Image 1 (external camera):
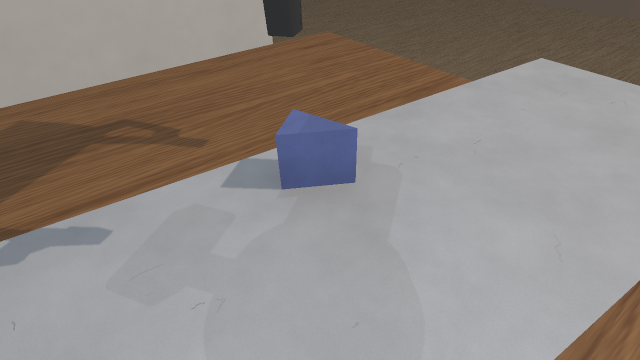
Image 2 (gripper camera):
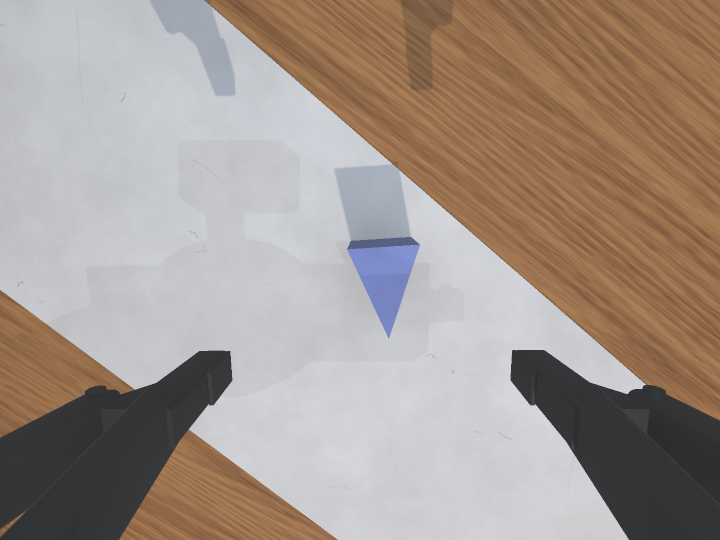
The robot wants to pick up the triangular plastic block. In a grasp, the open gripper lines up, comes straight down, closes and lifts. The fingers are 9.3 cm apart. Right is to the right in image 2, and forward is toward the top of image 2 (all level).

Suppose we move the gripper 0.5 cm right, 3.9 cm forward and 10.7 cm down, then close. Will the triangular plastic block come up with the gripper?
No
